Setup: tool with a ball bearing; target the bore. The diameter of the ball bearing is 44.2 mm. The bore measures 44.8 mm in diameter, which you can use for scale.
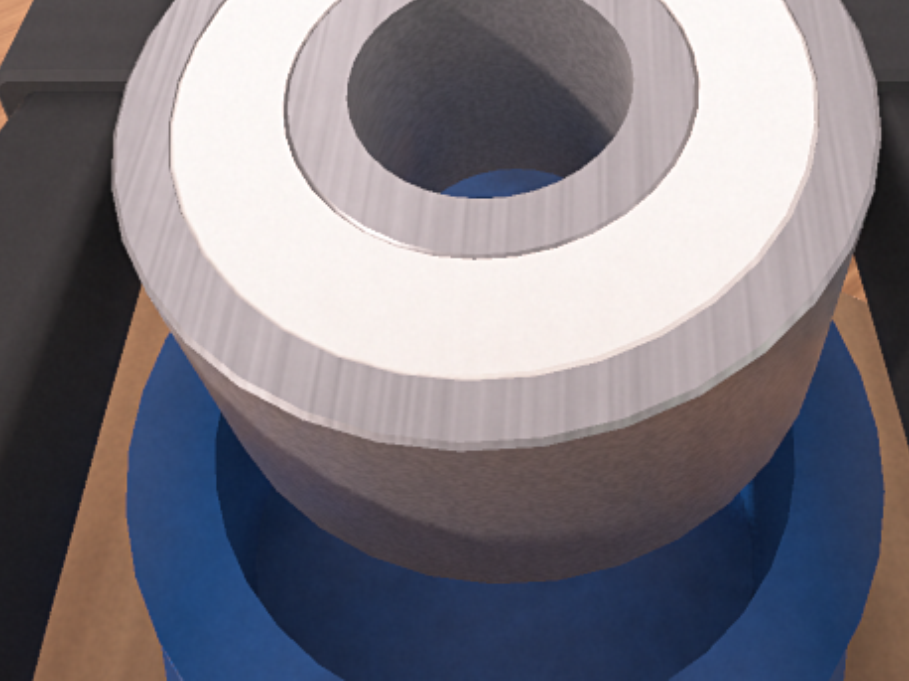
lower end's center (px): [511, 262]
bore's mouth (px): [504, 410]
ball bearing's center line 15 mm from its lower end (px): [496, 136]
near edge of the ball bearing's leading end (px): [513, 583]
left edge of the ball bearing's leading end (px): [213, 271]
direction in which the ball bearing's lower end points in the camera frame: [0.07, 0.65, 0.76]
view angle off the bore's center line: 31 degrees
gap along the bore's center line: 13.7 mm
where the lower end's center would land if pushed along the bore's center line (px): [510, 368]
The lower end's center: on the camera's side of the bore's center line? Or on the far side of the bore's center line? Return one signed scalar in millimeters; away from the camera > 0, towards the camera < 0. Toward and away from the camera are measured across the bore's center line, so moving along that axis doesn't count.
3.8
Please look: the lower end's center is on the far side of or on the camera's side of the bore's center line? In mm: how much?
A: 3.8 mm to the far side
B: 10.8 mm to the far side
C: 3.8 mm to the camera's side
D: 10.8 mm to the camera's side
A
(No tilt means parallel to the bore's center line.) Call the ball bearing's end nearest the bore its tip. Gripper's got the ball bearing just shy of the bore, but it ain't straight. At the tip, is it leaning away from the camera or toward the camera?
Away
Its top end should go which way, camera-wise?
Away from the camera.
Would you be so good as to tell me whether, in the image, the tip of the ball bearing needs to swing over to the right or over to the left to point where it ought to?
It needs to swing 4° over to the left.
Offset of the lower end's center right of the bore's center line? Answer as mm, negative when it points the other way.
0.4
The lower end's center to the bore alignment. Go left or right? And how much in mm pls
0.4 mm left
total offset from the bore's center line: 3.9 mm
